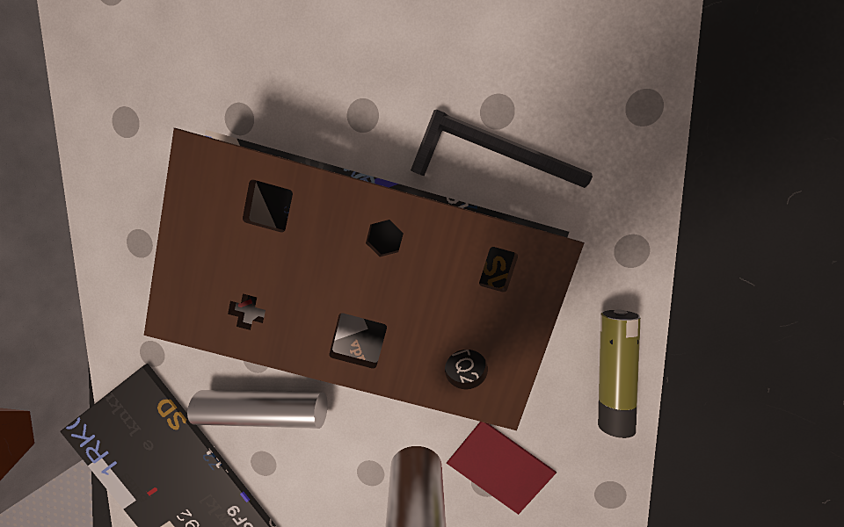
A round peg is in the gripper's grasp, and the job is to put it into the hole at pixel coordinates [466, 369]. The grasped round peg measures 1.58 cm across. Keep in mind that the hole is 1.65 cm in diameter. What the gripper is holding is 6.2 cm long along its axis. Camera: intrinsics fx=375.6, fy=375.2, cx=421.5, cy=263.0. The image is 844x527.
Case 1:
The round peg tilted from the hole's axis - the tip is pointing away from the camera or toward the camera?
toward

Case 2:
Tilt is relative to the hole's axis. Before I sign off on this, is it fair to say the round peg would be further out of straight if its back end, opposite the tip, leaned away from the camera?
Yes

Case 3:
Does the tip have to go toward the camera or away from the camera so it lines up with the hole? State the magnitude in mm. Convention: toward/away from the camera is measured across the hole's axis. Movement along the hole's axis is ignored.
toward, 15.1 mm

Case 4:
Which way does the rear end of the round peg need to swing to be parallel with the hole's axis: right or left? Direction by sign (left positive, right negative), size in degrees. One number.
0

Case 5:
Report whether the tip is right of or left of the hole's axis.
left

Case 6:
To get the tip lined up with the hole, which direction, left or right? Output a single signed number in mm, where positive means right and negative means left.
19.9
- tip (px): (416,466)
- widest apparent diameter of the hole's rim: 43 px
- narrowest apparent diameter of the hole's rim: 40 px
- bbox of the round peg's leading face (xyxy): [390, 446, 441, 485]
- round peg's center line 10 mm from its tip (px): (416,495)
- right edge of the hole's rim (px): (487,367)
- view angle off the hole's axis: 27°
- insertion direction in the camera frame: [0.01, -0.19, 0.98]
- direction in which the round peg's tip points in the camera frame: [-0.01, -0.32, 0.95]
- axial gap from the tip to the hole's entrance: 31.0 mm
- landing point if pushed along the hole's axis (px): (418,409)
